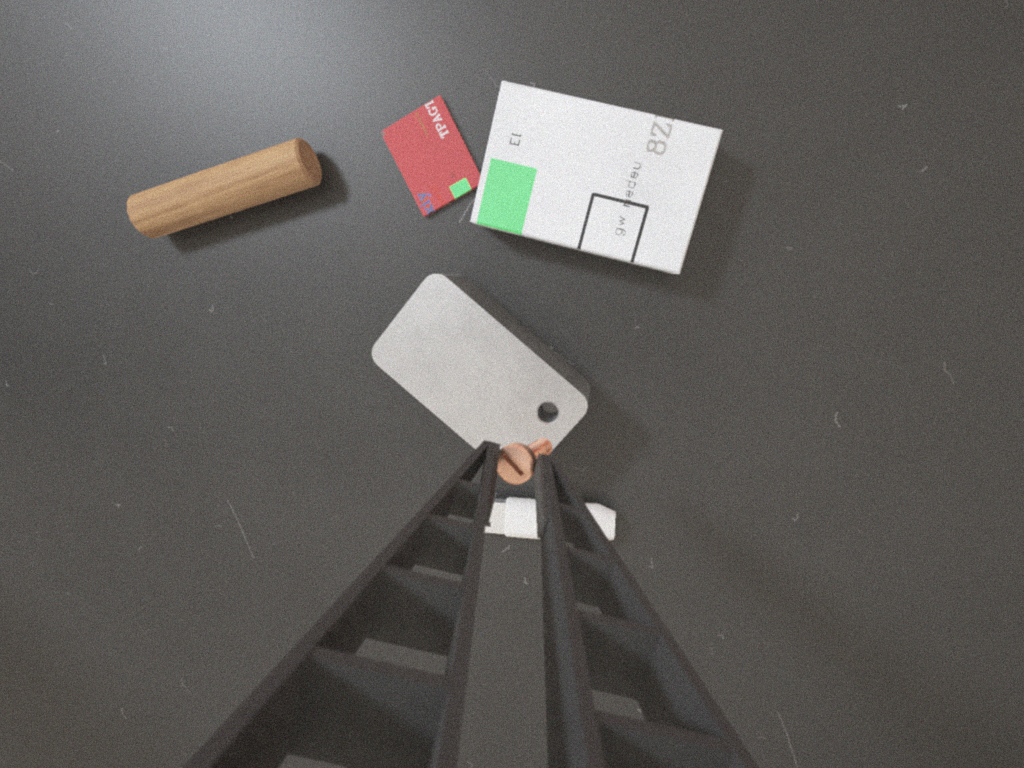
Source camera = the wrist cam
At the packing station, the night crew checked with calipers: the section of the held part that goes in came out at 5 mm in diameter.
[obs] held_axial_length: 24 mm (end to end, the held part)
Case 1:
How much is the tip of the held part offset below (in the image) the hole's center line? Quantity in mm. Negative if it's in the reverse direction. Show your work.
Tip at (544, 446), hole at (547, 412)
Gap along the axis ≈ 27.3 mm
Pushed straight in, it lands at (552, 422)
Its miss has a component of 9.6 px toward the bottom of the picture
Scale that way ≈ 3.11 px/mm
Offset = 9.6 / 3.11 = 3.1 mm
Final answer: 3.1
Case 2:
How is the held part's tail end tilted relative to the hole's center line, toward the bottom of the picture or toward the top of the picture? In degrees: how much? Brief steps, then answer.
Tip at (544, 446)
20 mm back along its center line: (518, 461)
If it were straight, that would be at (535, 469)
The difference has a component of 6.9 px toward the top of the picture
At about 4.02 px/mm, that's 6.9 / 4.02 = 1.7 mm
Its tail end leans asin(1.7 / 20) = 5° that way, so its tip points toward the bottom of the picture
Final answer: 5° up
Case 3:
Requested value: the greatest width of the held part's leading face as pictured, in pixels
18
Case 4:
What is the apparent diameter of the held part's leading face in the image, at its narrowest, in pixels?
17
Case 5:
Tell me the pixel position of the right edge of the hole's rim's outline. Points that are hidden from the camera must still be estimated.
(558, 413)
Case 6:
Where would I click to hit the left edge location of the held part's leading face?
(535, 446)
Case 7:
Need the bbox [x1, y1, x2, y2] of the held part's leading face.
[535, 437, 552, 455]
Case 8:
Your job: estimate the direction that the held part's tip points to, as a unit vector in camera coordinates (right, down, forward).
[0.35, -0.08, 0.93]
